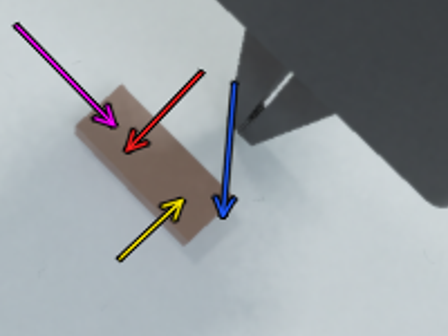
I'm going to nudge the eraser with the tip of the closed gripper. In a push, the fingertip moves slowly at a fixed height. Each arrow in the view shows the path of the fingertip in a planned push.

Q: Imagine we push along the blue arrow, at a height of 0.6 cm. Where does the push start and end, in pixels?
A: From (234, 83) to (223, 216)

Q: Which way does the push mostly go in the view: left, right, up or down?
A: down

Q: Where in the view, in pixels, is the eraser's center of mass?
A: (152, 165)

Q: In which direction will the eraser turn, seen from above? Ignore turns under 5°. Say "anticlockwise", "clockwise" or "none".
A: clockwise
